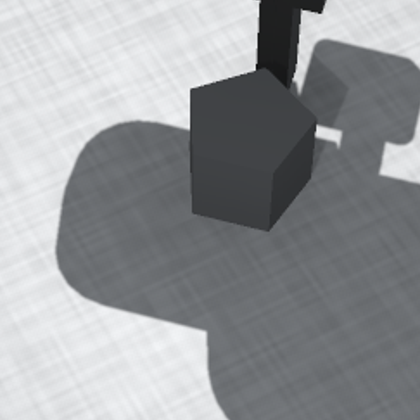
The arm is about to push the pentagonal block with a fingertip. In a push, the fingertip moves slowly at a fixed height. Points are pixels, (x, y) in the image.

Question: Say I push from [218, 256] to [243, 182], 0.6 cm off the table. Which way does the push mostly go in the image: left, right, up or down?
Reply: up

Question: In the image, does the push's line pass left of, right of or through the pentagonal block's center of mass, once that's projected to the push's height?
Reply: Through it

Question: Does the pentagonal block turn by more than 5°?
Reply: No
